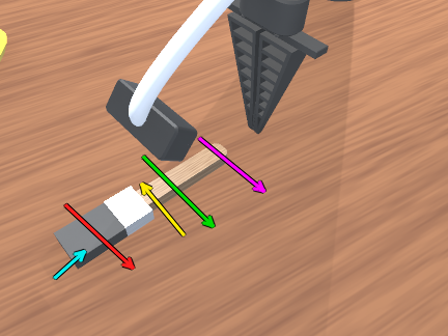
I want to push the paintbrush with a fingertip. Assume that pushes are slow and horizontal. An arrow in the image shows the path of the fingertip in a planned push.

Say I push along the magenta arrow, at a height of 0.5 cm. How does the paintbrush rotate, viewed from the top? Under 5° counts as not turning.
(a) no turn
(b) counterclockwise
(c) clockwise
c
